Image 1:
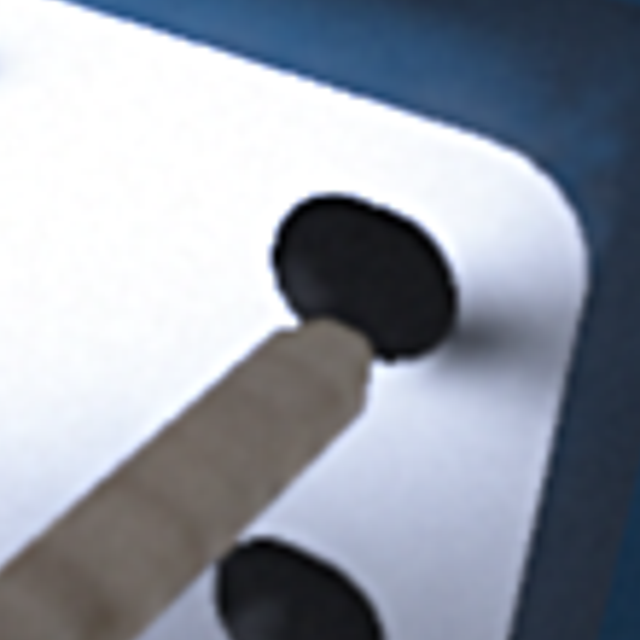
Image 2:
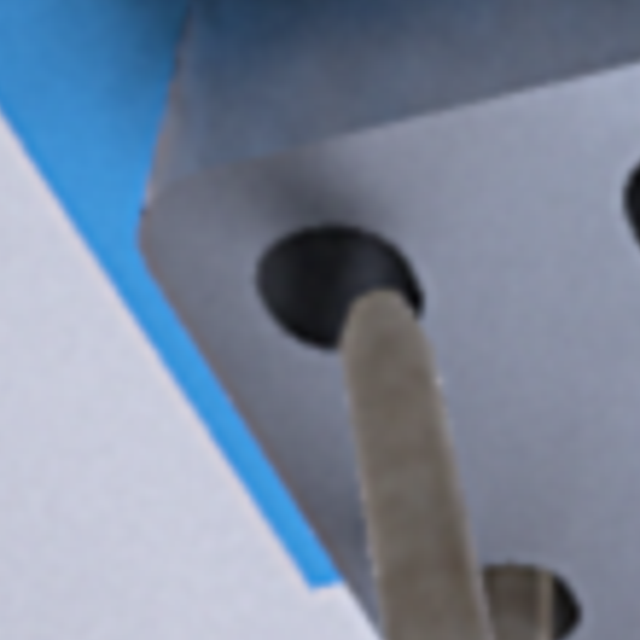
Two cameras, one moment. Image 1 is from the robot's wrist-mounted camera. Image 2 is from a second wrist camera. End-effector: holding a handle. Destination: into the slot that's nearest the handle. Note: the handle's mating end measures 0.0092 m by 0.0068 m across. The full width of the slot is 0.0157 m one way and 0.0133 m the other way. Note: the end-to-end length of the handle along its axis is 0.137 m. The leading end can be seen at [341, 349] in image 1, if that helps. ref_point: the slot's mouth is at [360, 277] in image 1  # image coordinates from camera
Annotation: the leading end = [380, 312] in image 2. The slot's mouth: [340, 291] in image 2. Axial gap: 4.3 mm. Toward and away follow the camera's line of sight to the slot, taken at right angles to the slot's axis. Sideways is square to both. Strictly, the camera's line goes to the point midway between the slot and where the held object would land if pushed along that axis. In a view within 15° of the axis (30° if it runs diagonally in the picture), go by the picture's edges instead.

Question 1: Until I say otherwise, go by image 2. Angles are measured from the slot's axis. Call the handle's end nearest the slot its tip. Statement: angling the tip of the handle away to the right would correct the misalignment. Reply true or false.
true
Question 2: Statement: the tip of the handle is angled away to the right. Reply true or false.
false
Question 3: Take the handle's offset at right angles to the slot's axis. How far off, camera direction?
2.5 mm too close to the camera.
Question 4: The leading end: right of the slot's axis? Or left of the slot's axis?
Right
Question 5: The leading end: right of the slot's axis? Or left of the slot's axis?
Right
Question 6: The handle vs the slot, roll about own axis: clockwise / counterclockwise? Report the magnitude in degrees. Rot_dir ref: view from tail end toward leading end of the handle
0 deg
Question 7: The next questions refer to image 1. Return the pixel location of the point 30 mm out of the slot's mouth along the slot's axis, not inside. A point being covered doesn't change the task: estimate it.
[181, 436]
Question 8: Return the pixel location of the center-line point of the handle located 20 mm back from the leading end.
[192, 487]
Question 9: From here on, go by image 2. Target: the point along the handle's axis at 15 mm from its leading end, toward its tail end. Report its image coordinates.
[409, 470]
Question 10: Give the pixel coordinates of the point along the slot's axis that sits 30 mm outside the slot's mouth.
[309, 616]
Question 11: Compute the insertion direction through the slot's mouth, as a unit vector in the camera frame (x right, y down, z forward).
[-0.04, -0.59, 0.81]
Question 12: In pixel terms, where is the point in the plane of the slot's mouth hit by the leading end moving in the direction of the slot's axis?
[383, 273]
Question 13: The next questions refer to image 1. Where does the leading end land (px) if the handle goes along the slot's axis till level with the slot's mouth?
[362, 328]
